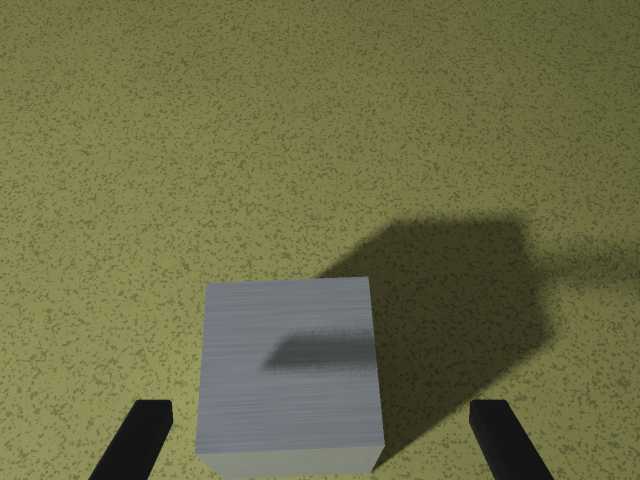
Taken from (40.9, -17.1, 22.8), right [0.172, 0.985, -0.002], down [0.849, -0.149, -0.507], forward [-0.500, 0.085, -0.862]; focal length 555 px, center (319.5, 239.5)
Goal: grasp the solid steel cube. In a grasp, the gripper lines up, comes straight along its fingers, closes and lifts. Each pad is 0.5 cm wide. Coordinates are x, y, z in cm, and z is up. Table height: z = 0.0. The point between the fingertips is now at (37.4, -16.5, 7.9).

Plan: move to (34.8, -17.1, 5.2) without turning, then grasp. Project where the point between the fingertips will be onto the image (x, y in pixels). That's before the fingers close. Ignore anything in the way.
(287, 355)

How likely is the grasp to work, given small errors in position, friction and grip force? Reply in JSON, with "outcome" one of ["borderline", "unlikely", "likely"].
{"outcome": "likely"}

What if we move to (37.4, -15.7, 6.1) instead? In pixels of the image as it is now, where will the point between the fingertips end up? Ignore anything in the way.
(345, 422)

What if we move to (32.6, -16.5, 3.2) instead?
(299, 313)
